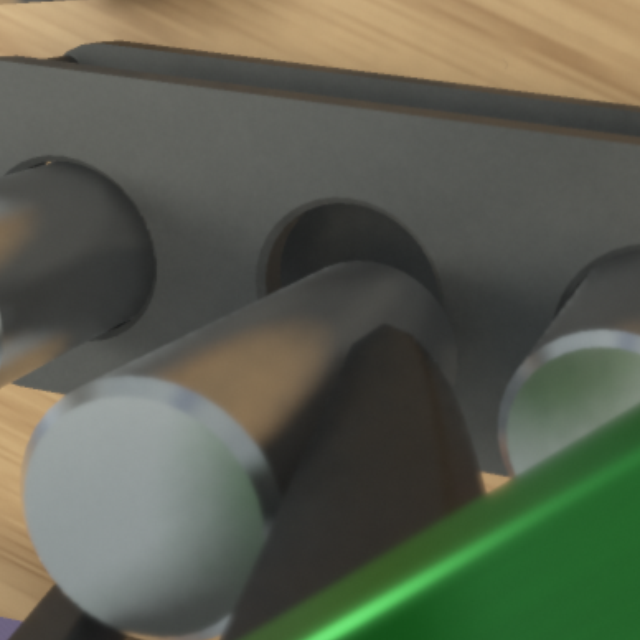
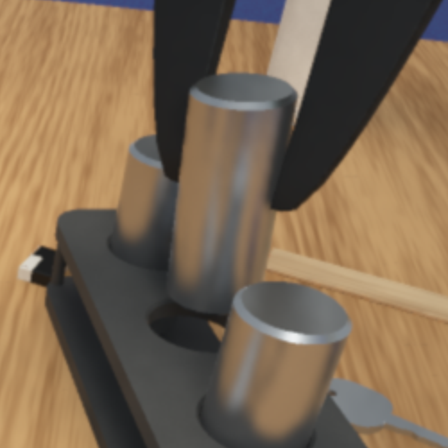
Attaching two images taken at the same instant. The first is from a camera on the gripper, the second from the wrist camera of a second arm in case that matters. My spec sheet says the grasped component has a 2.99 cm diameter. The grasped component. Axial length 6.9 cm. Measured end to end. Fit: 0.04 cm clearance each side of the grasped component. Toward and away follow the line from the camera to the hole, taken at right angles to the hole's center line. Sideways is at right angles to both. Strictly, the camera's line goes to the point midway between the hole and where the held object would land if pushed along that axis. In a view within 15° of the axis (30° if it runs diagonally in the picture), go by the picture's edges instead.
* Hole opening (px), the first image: (348, 296)
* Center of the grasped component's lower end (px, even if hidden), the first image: (370, 350)
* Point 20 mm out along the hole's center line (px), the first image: (295, 334)
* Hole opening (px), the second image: (196, 323)
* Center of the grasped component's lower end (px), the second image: (212, 295)
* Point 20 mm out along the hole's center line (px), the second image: (210, 270)
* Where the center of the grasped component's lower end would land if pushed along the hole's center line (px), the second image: (207, 312)
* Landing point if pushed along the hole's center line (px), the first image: (385, 337)
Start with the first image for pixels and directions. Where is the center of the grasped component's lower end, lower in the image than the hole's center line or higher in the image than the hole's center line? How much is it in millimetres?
Lower, 7 mm
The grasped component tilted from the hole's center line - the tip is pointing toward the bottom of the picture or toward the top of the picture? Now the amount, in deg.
Down, 5°
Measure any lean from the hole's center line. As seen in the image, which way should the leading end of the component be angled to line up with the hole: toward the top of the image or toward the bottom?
top
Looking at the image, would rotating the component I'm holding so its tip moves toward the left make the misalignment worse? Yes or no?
Yes
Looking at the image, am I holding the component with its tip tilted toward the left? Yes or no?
Yes
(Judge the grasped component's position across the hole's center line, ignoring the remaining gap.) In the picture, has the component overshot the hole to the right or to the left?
It has overshot to the right.
